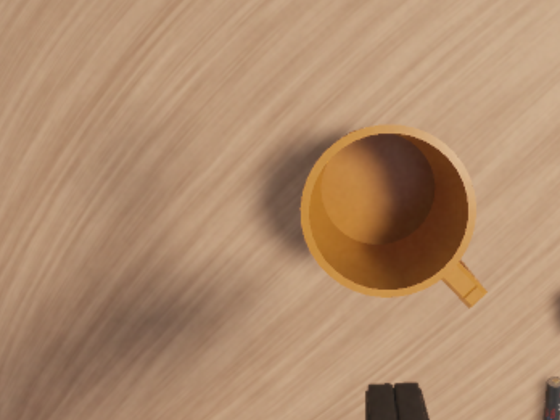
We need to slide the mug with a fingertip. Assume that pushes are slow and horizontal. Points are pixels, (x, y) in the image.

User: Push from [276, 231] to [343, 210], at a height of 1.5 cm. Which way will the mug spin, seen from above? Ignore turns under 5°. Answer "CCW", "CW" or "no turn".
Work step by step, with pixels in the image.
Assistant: In the image, it goes mostly right.
The center of mass is at [390, 205]. Projected to the push's height, it's at [387, 199].
The push's line passes through the center of mass.
Pushing right, through the center of mass, slides it with almost no turn.
Answer: no turn
